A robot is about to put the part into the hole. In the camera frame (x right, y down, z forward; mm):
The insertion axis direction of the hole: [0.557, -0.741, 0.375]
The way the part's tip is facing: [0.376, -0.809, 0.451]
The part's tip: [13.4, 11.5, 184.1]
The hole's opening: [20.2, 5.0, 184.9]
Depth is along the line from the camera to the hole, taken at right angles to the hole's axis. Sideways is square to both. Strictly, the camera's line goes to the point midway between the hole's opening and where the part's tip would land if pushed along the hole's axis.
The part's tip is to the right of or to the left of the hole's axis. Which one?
left

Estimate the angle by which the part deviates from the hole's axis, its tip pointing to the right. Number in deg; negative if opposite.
-11

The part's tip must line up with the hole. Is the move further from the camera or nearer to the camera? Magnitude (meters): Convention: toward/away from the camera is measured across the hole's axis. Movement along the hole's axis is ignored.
0.0025 m nearer

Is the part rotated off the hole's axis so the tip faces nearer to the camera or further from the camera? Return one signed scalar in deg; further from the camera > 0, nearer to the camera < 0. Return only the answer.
4
